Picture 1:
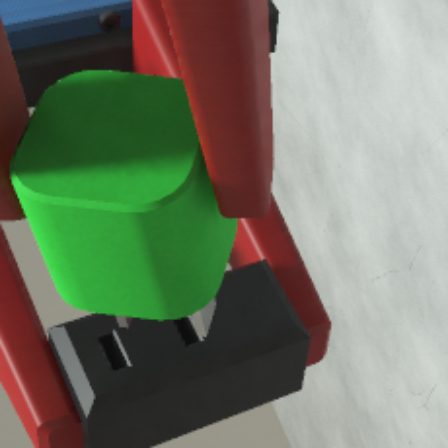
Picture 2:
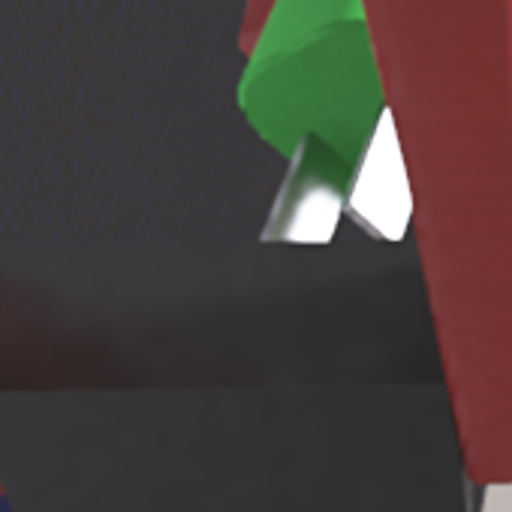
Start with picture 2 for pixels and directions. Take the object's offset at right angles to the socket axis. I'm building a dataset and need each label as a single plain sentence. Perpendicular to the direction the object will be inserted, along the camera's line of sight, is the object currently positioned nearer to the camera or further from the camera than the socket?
It is positioned further from the camera.
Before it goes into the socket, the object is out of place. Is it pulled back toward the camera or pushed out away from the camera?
Pushed out
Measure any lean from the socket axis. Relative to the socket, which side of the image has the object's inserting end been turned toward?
Left
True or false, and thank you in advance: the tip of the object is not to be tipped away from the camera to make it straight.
True
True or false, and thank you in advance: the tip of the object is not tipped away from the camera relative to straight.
False
